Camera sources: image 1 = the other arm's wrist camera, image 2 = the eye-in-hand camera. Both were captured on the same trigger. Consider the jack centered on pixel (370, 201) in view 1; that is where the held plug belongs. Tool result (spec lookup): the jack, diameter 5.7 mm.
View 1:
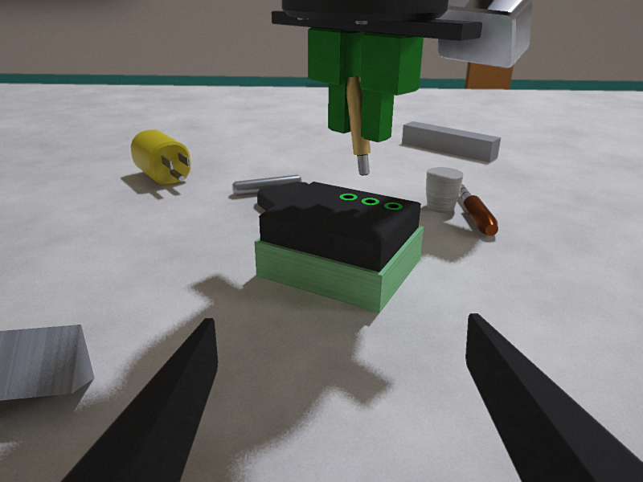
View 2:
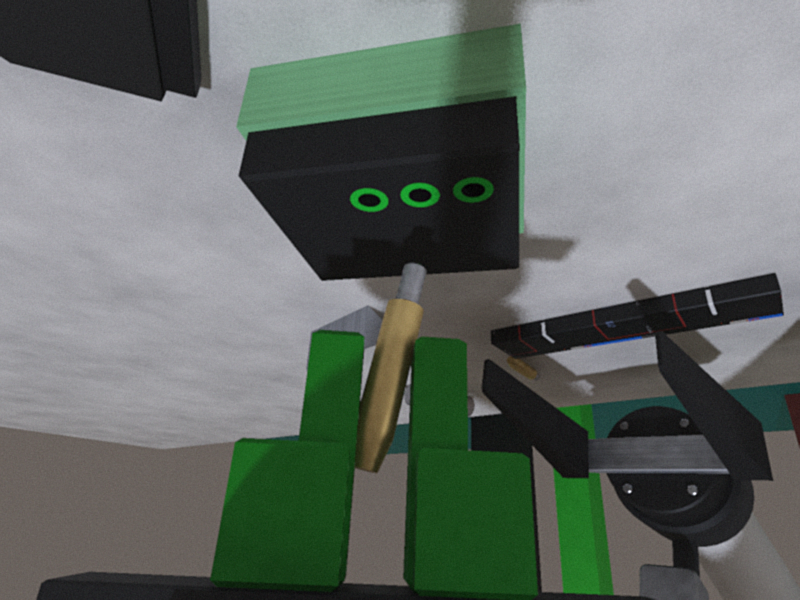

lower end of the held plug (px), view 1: (364, 174)
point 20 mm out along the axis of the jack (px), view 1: (372, 164)
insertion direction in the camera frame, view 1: [-0.01, 0.89, 0.45]
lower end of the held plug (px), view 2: (416, 266)
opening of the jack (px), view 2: (420, 195)
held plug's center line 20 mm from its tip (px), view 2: (396, 343)
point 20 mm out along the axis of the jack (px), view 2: (417, 268)
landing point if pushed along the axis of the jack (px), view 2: (418, 209)
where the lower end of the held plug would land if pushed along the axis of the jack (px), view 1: (363, 204)
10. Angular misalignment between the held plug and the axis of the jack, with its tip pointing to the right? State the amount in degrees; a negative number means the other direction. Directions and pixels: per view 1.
+9
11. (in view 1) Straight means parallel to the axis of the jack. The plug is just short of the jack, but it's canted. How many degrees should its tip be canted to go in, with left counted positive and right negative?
+9°
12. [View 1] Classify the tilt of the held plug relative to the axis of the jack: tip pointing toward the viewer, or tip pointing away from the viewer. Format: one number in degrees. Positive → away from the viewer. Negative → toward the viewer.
-6
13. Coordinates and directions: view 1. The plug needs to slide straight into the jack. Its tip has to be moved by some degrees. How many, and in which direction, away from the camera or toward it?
6 degrees, away from the camera.
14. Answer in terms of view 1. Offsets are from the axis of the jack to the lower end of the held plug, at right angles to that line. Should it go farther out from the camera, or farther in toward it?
Farther out from the camera, 4.8 mm.
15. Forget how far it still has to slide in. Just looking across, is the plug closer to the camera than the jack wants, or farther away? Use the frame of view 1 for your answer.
closer
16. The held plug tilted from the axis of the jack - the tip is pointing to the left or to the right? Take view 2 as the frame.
right
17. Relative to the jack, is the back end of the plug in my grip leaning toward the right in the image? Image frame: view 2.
No
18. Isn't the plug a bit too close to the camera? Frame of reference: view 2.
No
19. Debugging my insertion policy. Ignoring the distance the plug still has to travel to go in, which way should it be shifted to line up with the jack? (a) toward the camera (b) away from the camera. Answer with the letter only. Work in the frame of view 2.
a
